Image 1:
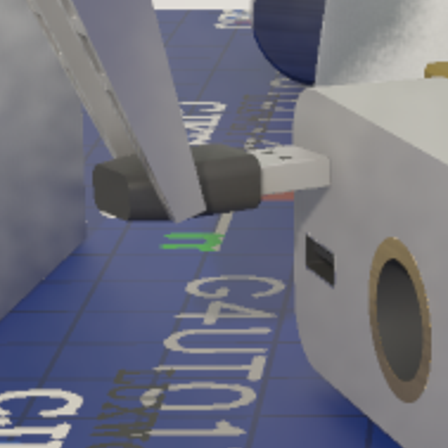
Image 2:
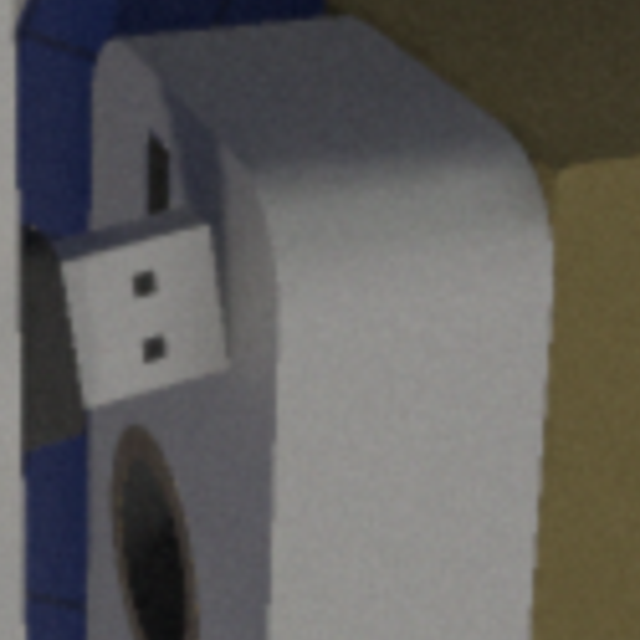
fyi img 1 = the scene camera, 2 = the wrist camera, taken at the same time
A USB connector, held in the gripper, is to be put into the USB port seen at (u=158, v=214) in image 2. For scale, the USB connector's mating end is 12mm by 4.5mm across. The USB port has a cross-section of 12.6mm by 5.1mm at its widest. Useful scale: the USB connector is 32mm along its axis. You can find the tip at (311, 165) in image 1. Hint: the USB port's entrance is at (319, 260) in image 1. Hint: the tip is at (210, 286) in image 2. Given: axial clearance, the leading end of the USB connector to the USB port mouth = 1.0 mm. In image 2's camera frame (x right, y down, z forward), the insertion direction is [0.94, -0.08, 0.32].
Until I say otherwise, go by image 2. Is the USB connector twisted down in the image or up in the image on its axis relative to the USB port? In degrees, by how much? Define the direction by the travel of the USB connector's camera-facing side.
3° up
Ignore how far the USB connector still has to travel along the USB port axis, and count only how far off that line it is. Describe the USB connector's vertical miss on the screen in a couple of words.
Too far down
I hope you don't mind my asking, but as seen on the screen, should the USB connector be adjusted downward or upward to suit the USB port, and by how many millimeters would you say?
Upward, 6 mm
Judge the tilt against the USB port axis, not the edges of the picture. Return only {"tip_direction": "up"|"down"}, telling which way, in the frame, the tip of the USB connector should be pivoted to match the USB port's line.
{"tip_direction": "down"}
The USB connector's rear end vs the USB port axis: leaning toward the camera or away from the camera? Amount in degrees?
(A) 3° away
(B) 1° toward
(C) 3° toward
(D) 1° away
A
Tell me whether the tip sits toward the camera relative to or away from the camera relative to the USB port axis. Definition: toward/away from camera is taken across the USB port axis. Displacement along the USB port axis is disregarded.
toward
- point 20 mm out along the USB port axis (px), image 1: (192, 275)
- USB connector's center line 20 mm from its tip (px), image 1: (189, 181)
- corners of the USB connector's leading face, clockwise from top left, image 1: (292, 144), (330, 156), (331, 186), (293, 173)
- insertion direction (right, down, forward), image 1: [0.87, -0.08, 0.48]
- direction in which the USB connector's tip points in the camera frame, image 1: [0.80, -0.11, 0.59]
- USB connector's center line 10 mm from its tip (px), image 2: (85, 320)
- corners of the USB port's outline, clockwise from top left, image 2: (149, 131), (169, 153), (167, 297), (147, 272)
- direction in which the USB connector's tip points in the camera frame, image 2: [0.93, -0.21, 0.29]
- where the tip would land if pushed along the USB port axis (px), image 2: (222, 284)
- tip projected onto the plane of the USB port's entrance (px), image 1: (317, 164)
